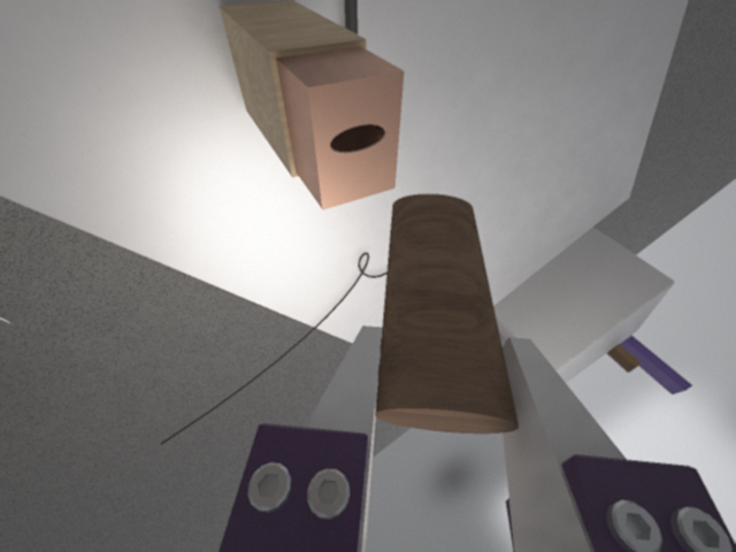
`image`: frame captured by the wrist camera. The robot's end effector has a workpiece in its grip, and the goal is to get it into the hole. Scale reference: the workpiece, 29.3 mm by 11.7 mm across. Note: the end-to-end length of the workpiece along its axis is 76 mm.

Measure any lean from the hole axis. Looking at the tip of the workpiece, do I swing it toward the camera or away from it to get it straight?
Toward
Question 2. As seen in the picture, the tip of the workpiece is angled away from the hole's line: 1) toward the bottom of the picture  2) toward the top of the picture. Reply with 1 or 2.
2
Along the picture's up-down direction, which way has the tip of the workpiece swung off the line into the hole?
Upward
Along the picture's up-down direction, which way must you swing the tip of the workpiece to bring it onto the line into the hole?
Downward
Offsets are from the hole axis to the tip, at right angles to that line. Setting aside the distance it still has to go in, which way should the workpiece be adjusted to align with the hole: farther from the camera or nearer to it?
Farther
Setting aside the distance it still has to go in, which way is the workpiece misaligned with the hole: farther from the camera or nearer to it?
Nearer
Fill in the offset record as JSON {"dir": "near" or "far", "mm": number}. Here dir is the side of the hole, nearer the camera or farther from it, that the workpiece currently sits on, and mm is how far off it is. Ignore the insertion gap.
{"dir": "near", "mm": 3}
